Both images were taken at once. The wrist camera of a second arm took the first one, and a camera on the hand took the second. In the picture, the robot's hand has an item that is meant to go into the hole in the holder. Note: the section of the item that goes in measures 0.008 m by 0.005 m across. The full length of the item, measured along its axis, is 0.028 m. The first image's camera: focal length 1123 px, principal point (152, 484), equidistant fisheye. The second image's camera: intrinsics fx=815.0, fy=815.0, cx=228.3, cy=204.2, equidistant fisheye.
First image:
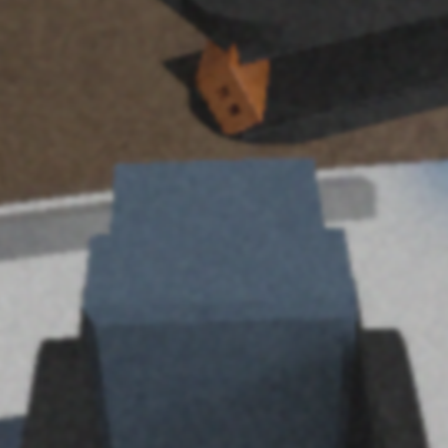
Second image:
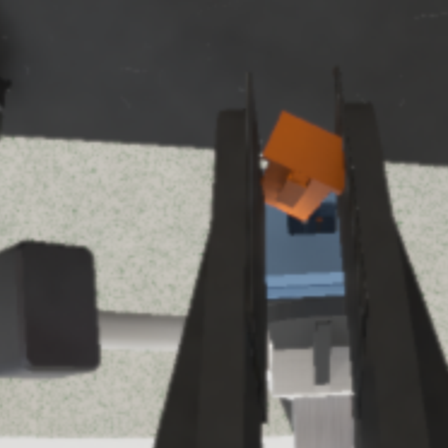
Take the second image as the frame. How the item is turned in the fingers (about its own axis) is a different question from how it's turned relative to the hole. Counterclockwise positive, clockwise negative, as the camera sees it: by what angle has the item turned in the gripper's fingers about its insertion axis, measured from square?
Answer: -27°
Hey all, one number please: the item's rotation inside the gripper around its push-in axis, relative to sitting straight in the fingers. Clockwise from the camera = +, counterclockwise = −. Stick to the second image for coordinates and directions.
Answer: 27°
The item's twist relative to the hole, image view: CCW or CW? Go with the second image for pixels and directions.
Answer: CW
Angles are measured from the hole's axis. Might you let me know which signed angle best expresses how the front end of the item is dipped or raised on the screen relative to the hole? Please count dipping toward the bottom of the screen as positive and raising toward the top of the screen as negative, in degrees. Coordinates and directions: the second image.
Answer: -6°
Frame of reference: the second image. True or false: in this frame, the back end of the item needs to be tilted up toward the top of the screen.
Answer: True
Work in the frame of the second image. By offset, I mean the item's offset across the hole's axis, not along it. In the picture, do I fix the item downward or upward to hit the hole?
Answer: Fix it upward in the picture.
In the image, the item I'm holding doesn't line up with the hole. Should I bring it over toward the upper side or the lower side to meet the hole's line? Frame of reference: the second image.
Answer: upper
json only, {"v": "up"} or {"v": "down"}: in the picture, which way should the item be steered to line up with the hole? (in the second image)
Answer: {"v": "up"}
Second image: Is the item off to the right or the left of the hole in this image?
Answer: The left
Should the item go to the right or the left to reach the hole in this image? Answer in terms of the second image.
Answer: The right
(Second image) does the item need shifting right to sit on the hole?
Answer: yes
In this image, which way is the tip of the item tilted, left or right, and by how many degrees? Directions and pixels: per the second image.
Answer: Left, 7 degrees
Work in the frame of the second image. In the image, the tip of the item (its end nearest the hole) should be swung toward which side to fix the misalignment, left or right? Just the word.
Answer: right
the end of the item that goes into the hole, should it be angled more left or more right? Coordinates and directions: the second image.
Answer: right
